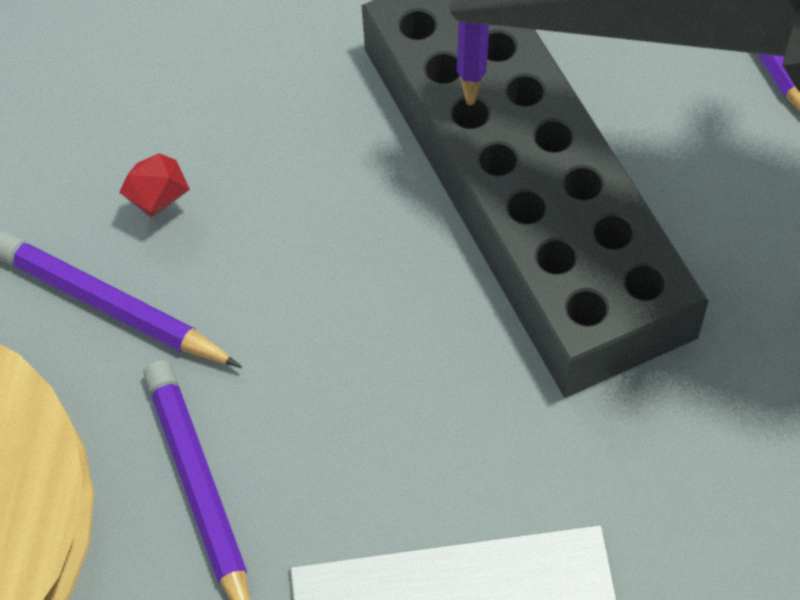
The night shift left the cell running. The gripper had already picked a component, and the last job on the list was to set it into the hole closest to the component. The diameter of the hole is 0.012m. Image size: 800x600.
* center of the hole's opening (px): [470, 112]
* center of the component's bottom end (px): [470, 110]
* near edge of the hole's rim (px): [470, 127]
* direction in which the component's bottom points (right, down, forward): [0.01, 0.52, 0.86]
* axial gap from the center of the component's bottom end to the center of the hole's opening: 1.0 mm
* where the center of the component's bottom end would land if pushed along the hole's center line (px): [470, 112]
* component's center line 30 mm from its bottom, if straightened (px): [470, 54]
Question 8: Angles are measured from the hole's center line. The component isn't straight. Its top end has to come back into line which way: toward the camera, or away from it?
toward
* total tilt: 3°
